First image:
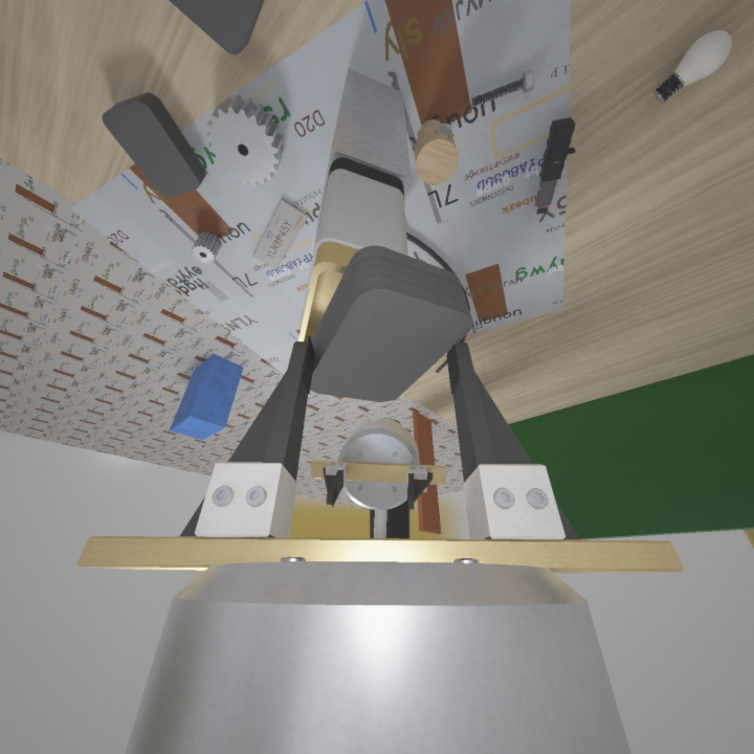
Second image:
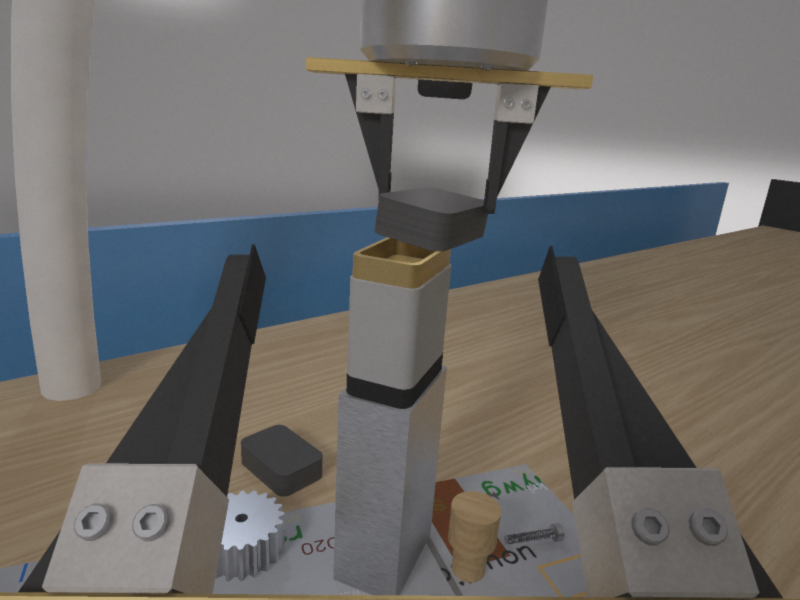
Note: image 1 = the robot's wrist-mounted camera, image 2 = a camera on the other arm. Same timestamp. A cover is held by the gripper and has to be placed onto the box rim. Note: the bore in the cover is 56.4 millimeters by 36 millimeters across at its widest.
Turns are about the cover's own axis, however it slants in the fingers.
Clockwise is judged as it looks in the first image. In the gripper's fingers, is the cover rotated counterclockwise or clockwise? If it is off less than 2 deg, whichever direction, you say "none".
clockwise
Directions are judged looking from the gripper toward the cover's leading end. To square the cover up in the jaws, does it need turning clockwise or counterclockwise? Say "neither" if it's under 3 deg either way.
counterclockwise
